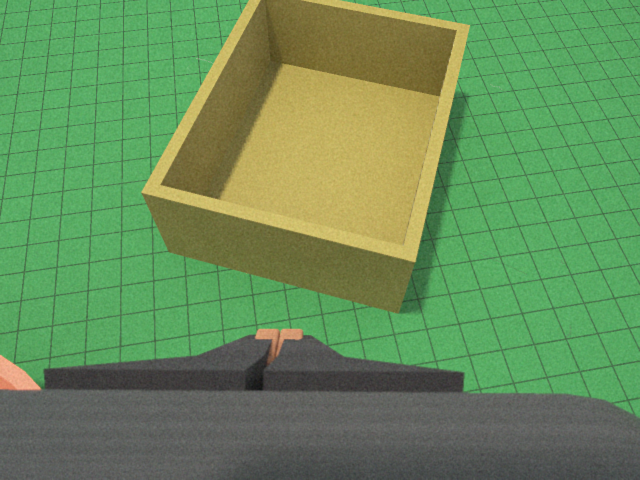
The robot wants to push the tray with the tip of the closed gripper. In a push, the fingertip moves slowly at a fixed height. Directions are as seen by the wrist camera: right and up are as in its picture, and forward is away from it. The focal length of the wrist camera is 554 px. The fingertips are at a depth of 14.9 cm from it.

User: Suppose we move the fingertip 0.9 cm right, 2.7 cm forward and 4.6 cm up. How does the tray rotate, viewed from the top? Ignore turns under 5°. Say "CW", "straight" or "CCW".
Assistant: straight
